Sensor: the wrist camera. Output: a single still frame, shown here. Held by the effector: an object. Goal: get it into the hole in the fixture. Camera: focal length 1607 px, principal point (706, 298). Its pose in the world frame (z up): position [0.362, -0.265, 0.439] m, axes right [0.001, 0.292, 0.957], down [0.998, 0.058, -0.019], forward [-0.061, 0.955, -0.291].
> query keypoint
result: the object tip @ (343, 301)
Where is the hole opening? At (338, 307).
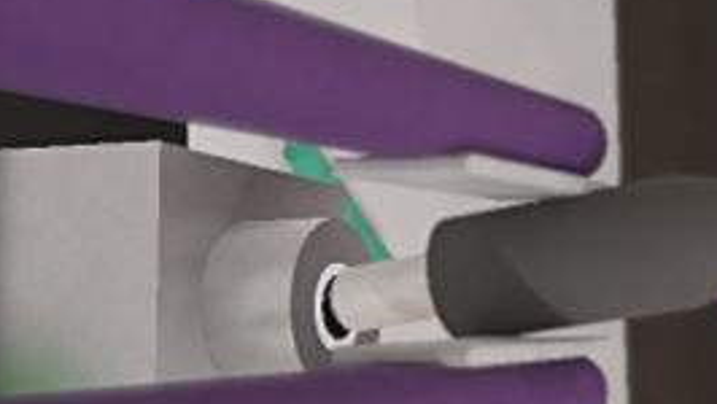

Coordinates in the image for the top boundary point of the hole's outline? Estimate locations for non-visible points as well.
(337, 274)

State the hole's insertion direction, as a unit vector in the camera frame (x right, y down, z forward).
[-0.96, 0.02, 0.29]

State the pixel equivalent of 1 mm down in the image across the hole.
10.8

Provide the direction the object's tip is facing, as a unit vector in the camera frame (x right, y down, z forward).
[-0.94, 0.15, 0.32]

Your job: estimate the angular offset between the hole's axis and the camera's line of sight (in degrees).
60°

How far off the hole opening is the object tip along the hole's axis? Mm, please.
6.9 mm

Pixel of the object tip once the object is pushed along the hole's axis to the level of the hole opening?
(271, 302)

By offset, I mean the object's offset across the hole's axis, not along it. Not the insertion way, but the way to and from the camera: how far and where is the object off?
11.2 mm too close to the camera

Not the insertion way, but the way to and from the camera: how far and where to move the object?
11.2 mm farther from the camera

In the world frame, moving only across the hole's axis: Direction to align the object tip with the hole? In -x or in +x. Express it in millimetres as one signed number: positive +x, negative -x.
-0.2

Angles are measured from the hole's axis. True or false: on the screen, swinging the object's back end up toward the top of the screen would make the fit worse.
True

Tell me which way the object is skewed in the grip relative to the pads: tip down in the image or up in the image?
Down

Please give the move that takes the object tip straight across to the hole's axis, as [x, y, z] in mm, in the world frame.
[-0.2, 11.2, 0.0]

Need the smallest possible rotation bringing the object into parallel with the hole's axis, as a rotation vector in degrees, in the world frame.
[-2, 8, 0]

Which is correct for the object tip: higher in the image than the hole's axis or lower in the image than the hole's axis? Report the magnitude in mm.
Higher, 0.5 mm

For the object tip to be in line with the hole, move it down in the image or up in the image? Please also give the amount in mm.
Down, 0.5 mm

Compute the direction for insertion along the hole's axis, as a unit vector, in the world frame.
[0.00, 0.00, -1.00]

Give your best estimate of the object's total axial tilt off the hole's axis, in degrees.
8°
